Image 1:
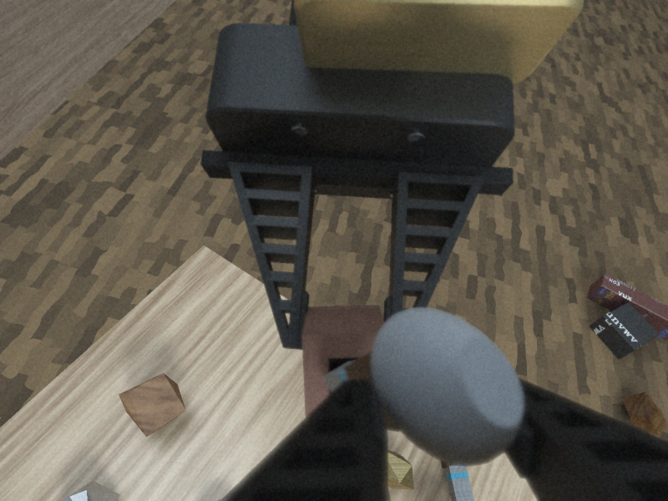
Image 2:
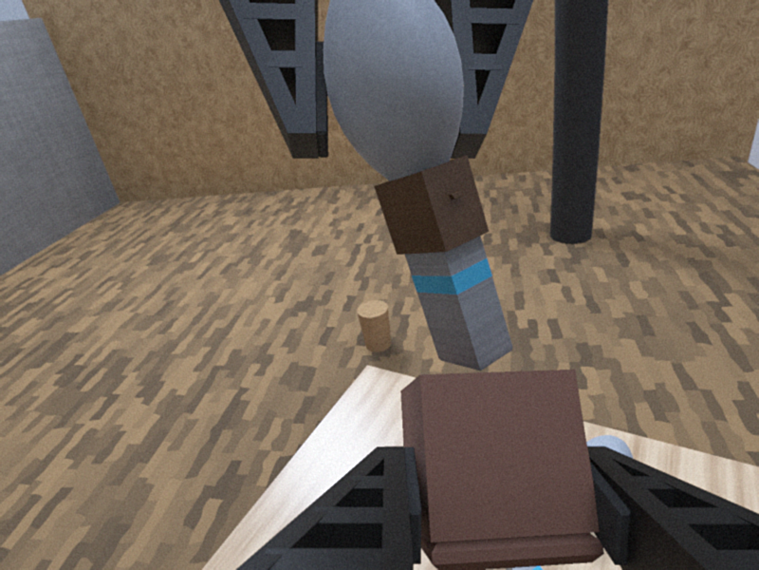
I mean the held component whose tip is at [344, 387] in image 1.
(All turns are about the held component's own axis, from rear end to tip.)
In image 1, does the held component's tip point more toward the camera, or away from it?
away
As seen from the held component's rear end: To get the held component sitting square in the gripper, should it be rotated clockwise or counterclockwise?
clockwise
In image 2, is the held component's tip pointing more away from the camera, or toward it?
away
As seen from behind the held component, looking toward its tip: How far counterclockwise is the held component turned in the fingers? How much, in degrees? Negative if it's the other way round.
27
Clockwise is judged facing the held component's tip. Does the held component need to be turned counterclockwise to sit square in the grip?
yes
